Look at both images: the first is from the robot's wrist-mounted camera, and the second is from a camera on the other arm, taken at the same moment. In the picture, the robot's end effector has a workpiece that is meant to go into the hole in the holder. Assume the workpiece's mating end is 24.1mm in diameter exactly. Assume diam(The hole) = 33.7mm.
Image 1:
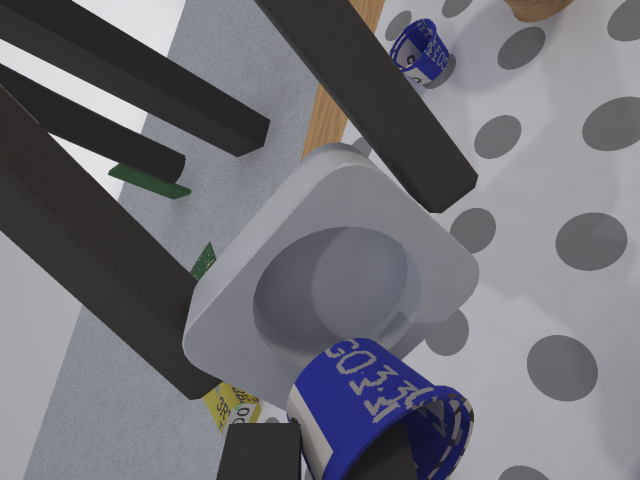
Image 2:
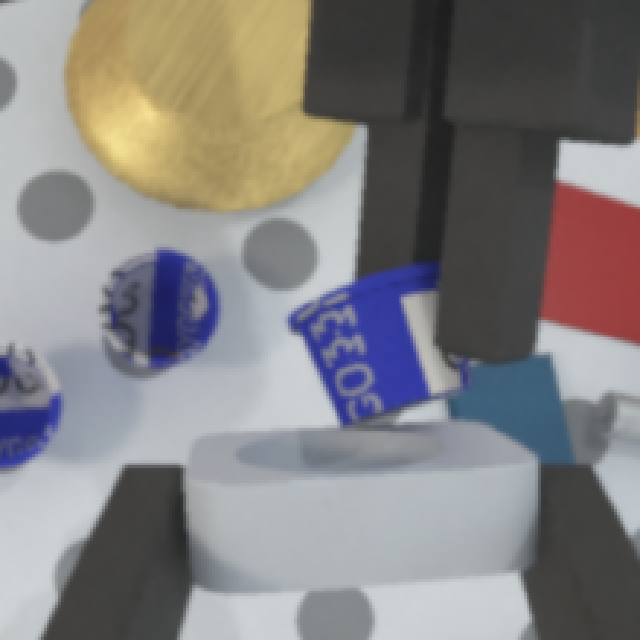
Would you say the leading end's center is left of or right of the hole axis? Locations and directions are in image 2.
right
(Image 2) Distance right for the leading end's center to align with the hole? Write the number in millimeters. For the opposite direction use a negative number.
-11.4
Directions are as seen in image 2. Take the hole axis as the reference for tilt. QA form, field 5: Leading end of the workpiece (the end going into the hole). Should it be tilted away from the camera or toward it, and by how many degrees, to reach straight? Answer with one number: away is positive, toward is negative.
13°
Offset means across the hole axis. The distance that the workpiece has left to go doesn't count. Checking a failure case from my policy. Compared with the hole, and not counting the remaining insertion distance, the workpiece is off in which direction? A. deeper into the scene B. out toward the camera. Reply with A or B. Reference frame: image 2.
A
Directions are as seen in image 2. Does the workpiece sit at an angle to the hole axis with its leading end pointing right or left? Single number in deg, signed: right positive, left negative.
16
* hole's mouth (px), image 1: [339, 305]
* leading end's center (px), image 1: [339, 388]
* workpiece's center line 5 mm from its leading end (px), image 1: [353, 405]
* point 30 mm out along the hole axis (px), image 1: [387, 441]
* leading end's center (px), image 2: [408, 406]
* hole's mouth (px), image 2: [340, 449]
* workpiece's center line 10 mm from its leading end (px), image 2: [390, 351]
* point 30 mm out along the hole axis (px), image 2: [333, 259]
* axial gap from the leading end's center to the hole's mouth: 4.5 mm
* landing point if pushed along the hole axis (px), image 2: [408, 432]
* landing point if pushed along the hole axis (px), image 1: [335, 372]
